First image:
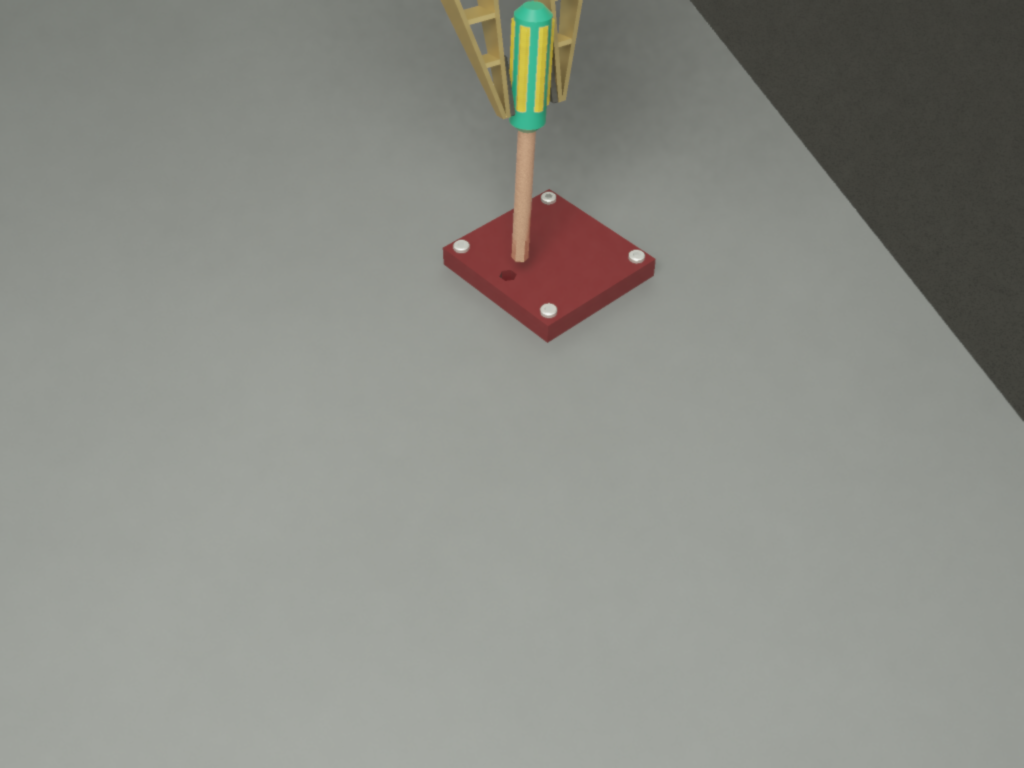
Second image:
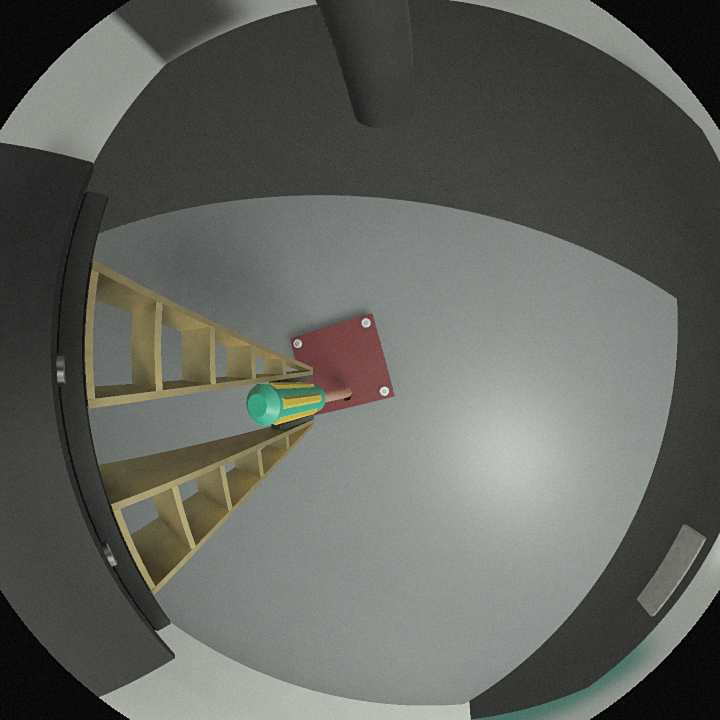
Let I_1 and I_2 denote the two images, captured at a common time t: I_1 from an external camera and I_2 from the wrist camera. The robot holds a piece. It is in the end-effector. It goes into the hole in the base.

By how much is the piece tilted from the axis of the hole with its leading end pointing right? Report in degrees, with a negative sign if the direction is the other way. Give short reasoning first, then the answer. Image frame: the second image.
Leading end at (347, 392)
50 mm back along its center line: (319, 396)
If it were straight, that would be at (326, 405)
The difference has a component of 6.5 px left
At about 1.96 px/mm, that's 6.5 / 1.96 = 3.3 mm
Its rear end leans asin(3.3 / 50) = 4° that way, so its leading end points right
So: 4
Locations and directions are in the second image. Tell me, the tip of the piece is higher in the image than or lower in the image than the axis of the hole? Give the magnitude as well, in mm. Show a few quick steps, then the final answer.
Leading end at (347, 392), hole at (346, 396)
Gap along the axis ≈ 9.2 mm
Pushed straight in, it lands at (350, 390)
Its miss has a component of 5.6 px up in the image
Scale that way ≈ 1.41 px/mm
Offset = 5.6 / 1.41 = 4.0 mm
So: 4.0 mm higher
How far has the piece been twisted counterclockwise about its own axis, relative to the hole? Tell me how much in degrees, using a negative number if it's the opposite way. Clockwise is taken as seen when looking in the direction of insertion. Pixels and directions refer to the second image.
-15
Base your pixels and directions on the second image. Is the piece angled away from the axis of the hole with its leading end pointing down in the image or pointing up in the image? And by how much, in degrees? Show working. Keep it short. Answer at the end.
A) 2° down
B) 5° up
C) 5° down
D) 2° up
Leading end at (347, 392)
50 mm back along its center line: (319, 396)
If it were straight, that would be at (326, 405)
The difference has a component of 8.2 px up in the image
At about 2.02 px/mm, that's 8.2 / 2.02 = 4.1 mm
Its rear end leans asin(4.1 / 50) = 5° that way, so its leading end points down in the image
So: C
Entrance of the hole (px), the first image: (507, 275)
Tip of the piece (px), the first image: (519, 258)
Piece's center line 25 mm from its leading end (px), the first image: (522, 203)
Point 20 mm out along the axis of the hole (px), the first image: (507, 235)
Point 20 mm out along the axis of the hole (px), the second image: (339, 400)
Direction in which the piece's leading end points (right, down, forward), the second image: [0.22, 0.07, 0.97]
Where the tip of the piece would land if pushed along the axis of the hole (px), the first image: (519, 276)
